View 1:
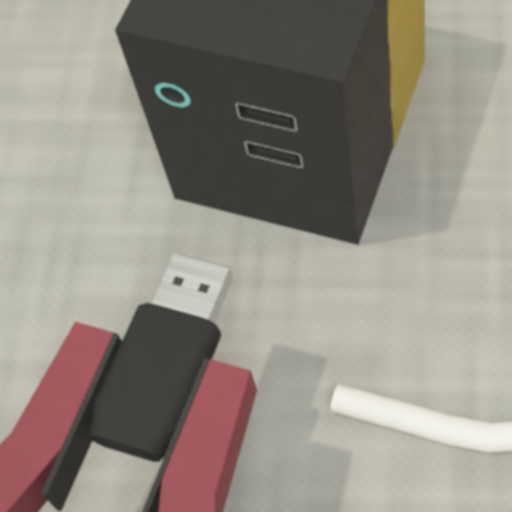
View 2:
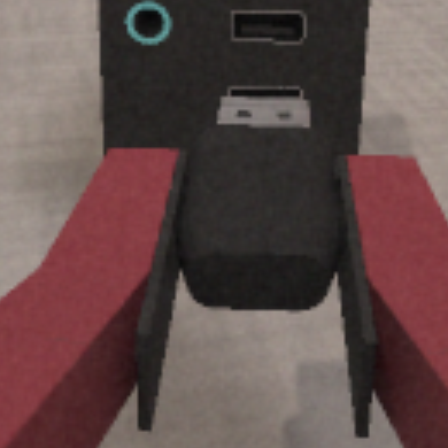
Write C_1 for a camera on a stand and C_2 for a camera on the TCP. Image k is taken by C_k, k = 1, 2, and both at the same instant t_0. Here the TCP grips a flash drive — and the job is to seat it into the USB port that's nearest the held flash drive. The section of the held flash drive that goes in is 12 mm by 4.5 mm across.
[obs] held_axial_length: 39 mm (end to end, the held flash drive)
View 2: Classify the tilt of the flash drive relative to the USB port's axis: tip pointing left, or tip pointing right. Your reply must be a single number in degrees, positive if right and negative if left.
0
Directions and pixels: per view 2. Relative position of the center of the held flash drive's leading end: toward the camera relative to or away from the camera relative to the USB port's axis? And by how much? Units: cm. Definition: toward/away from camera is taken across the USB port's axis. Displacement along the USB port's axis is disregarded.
0.0 cm
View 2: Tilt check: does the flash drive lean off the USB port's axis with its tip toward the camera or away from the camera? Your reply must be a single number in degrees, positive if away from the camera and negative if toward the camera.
0
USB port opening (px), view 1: [266, 117]
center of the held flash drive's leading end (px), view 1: [203, 264]
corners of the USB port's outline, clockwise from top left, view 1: [236, 103], [293, 116], [295, 130], [240, 117]
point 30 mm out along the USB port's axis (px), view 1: [215, 237]
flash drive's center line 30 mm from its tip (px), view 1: [143, 404]
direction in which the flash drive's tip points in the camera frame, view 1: [0.30, -0.83, 0.48]
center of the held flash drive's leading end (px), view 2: [264, 112]
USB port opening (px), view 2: [267, 26]
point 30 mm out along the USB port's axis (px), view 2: [265, 93]
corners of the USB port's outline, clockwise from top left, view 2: [232, 12], [303, 14], [302, 41], [232, 39]
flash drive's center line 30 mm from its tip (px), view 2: [259, 231]
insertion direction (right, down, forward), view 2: [0.00, -0.33, 0.94]
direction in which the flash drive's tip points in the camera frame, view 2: [0.00, -0.33, 0.94]
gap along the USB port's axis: 3.6 cm
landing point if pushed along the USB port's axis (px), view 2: [267, 27]
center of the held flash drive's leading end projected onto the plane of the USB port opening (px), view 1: [266, 117]
